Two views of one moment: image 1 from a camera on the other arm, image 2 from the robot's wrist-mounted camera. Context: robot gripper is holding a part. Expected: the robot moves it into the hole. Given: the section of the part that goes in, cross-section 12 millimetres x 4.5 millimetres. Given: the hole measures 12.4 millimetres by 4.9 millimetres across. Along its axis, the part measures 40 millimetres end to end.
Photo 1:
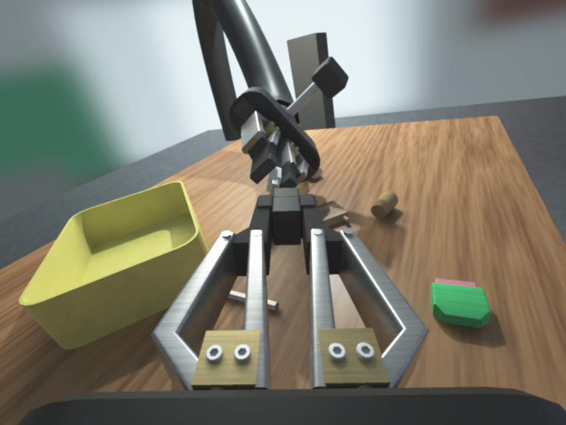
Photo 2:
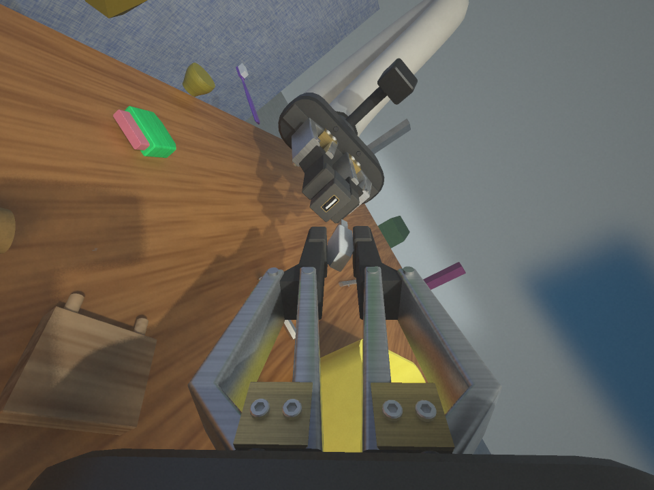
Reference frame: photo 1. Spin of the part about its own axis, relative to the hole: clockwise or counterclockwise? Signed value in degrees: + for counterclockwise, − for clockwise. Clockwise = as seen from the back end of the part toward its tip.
17

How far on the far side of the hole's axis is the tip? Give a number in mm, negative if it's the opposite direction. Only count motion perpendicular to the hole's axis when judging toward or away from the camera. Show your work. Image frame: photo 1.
Photo 1: tip at (273, 191), hole at (286, 203)
Photo 2: tip at (339, 227), hole at (330, 203)
Let g be the gap along the axis, d the offset away from photo 1's camera, and s the offset to the right in photo 1
s ≈ -9.8 mm
In photo 1 it looks 9.8 mm out along the axis: 0.47 g - 0.88 d - 0.05 s = 9.8
In photo 2 it looks 14.7 mm out along the axis: 0.37 g + 0.72 d - 0.59 s = 14.7
Solving: g = 21.9 mm, d = 1.1 mm
So: 1.1

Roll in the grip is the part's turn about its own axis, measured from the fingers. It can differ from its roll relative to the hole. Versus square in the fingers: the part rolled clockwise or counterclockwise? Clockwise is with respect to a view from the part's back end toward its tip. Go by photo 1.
clockwise
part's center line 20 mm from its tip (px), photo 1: (274, 180)
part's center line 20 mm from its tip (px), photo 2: (339, 243)
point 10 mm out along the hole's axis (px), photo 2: (329, 209)
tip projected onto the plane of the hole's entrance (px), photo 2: (339, 213)
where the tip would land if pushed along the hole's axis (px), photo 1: (272, 204)

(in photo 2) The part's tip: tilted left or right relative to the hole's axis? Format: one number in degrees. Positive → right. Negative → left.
0
